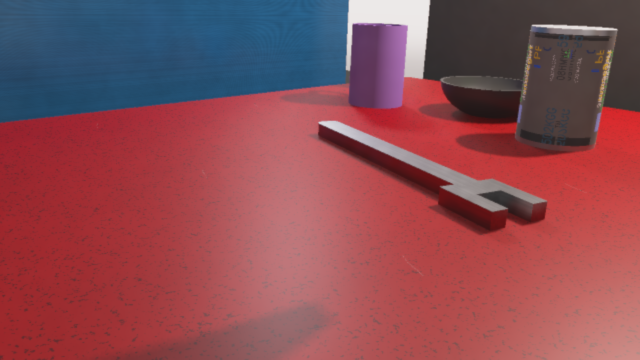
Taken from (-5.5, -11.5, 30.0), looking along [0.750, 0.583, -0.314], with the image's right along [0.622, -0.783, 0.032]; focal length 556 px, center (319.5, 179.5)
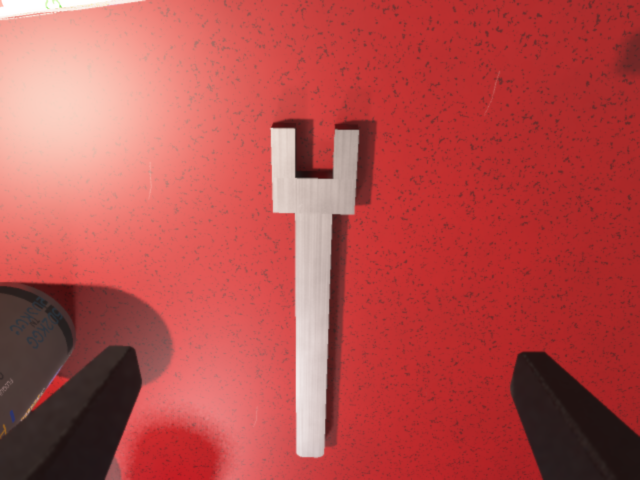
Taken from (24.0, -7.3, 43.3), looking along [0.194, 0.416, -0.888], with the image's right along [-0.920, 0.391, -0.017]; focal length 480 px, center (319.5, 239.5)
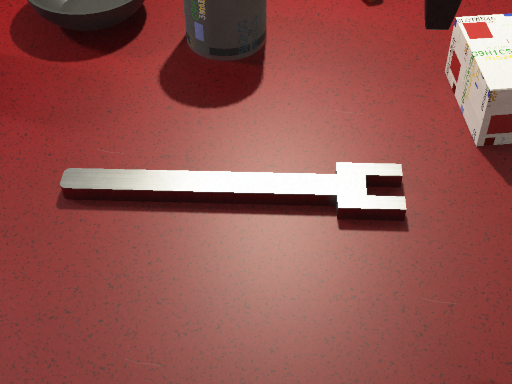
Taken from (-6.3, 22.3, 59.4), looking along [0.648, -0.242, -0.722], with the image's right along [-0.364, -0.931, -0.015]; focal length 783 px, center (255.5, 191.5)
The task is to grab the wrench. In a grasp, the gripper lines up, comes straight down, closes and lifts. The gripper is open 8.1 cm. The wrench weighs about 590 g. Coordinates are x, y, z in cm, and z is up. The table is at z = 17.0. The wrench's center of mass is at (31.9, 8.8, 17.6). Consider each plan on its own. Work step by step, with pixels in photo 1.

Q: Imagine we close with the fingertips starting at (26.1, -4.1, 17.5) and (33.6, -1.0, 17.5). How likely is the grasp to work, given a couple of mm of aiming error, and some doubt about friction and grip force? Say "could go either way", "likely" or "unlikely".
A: Open fingertips: (553, 232) and (541, 189)
Their height above the table: 0.5 cm
Way in: clear.
The fingers overlap it by 0.7 cm from their tips.
They meet a corner or a slope.
That's too steep for friction to hold.
Answer: unlikely

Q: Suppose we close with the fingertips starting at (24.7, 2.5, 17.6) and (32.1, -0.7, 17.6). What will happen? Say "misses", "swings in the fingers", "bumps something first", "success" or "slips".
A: Open fingertips: (439, 210) and (530, 193)
Their height above the table: 0.6 cm
Way in: clear.
The fingers overlap it by 0.7 cm from their tips.
Width at the pads: 4.5 cm
Once gripped, the pads press on it head-on.
Weight: about 590 g
Center of mass: (408, 165), 8.7 cm horizontally from the middle of where it's gripped
That's more twist than the pads can resist.
Answer: swings in the fingers

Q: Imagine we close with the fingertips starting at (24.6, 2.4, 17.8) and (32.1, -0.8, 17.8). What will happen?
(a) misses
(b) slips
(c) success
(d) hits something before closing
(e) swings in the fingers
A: Open fingertips: (439, 207) and (531, 190)
Their height above the table: 0.8 cm
Way in: clear.
The fingers overlap it by 0.5 cm from their tips.
Width at the pads: 4.5 cm
Once gripped, the pads press on it head-on.
Weight: about 590 g
Center of mass: (408, 165), 8.7 cm horizontally from the middle of where it's gripped
That's more twist than the pads can resist.
Answer: e

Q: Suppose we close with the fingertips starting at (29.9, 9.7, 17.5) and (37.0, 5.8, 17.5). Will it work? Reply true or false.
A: Open fingertips: (385, 169) and (471, 160)
Their height above the table: 0.5 cm
Way in: clear.
The fingers overlap it by 0.7 cm from their tips.
Width at the pads: 2.1 cm
Once gripped, the pads press on it head-on.
Weight: about 590 g
Center of mass: (408, 165), 0.2 cm horizontally from the middle of where it's gripped
The pads can hold that.
Answer: true

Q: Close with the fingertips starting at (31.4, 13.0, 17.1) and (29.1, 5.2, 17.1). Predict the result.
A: Open fingertips: (360, 161) and (432, 189)
Their height above the table: 0.1 cm
Way in: a finger hits the wrench at (437, 177).
Answer: A finger hits the wrench on the way in.

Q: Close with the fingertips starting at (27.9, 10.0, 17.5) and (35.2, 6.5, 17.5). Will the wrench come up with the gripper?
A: Open fingertips: (367, 174) and (454, 164)
Their height above the table: 0.5 cm
Way in: clear.
The fingers overlap it by 0.8 cm from their tips.
Width at the pads: 2.1 cm
Once gripped, the pads press on it head-on.
Weight: about 590 g
Center of mass: (408, 165), 0.7 cm horizontally from the middle of where it's gripped
The pads can hold that.
Answer: Yes.
